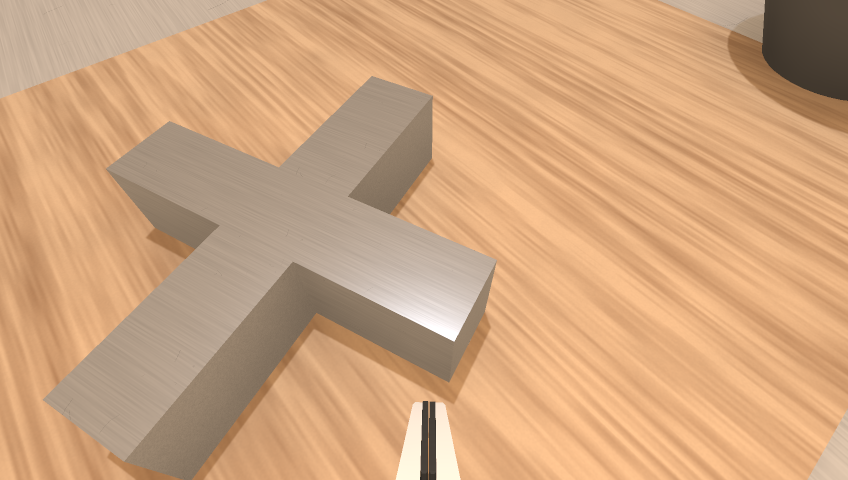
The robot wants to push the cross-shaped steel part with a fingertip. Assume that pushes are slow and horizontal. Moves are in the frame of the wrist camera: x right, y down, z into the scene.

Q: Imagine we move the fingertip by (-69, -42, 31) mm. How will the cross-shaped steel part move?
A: It slides, and turns clockwise by about 25° (seen from above).

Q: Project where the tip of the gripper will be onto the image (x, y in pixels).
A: (218, 244)

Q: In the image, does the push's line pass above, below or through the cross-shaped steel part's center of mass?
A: Below it
